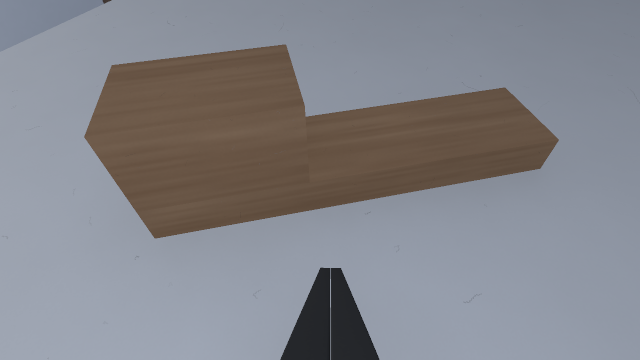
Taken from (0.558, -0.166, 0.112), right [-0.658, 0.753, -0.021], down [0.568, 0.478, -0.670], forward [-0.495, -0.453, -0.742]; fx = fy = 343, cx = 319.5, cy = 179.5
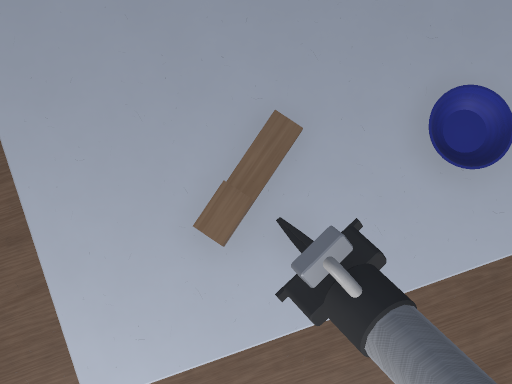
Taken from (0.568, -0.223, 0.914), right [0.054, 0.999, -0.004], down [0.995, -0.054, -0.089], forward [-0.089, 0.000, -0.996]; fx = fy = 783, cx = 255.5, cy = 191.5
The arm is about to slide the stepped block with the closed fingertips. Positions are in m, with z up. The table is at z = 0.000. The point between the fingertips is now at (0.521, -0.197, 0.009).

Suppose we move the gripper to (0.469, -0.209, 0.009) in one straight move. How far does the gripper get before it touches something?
About 0.045 m

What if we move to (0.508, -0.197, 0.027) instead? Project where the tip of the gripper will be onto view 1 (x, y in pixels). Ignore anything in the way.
(359, 224)
